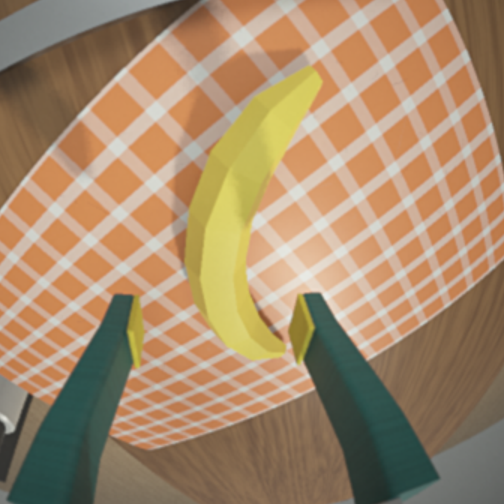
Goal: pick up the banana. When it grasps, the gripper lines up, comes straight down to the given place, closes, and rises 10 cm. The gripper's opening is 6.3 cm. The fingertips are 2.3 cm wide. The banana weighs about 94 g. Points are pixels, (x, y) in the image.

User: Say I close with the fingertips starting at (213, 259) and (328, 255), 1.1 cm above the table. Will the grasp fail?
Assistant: Yes.
